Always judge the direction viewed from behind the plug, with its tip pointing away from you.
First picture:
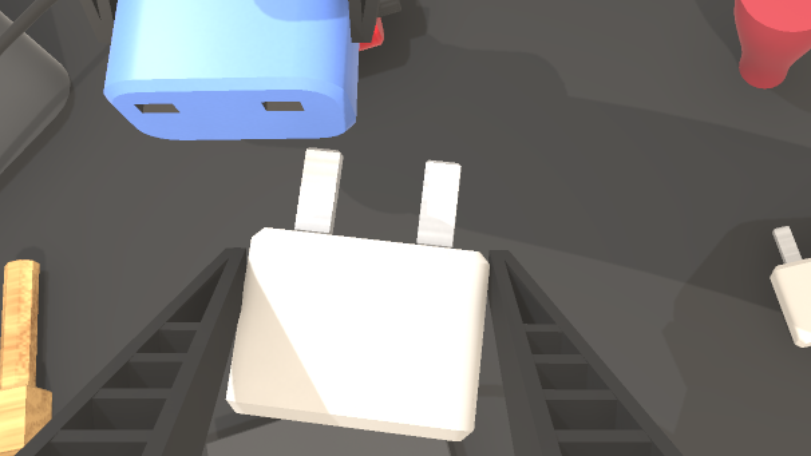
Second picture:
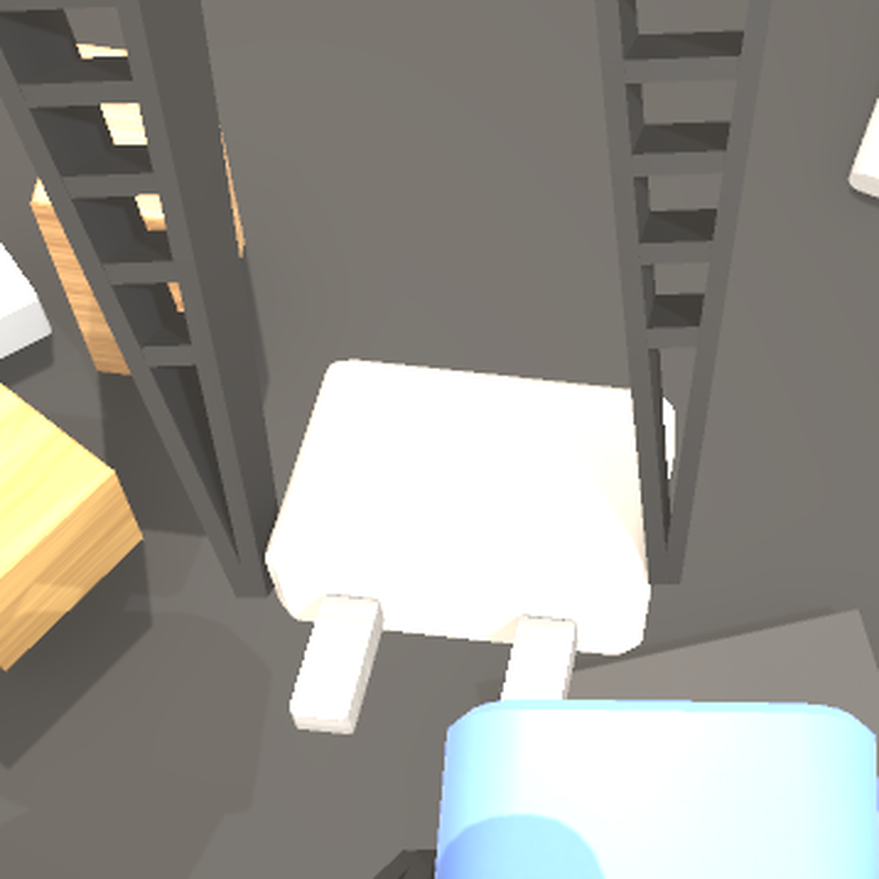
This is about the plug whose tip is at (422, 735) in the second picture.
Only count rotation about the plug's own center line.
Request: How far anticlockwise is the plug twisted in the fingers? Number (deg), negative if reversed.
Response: 5
